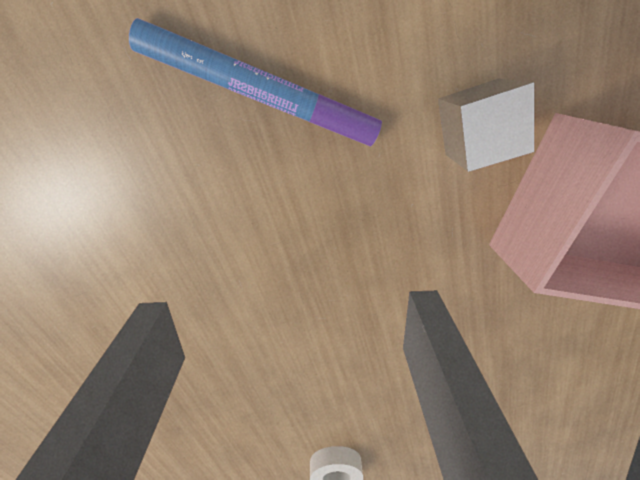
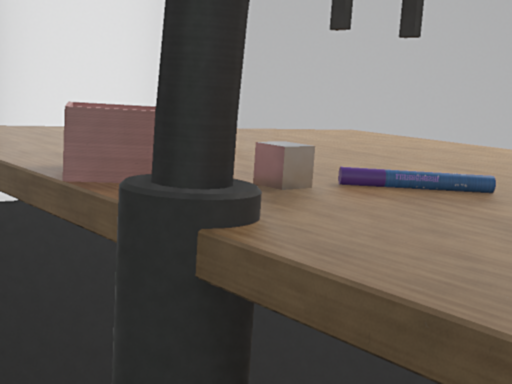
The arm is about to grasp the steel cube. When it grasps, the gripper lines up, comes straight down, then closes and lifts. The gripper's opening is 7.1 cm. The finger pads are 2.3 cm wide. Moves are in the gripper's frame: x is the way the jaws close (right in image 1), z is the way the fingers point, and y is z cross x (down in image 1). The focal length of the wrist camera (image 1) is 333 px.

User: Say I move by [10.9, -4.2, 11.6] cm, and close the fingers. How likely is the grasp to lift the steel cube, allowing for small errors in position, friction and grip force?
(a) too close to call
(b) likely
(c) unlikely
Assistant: b

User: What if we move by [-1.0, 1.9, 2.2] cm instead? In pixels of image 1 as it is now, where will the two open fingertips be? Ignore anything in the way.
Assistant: [182, 326] and [361, 318]

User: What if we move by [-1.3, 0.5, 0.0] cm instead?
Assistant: [141, 342] and [364, 332]
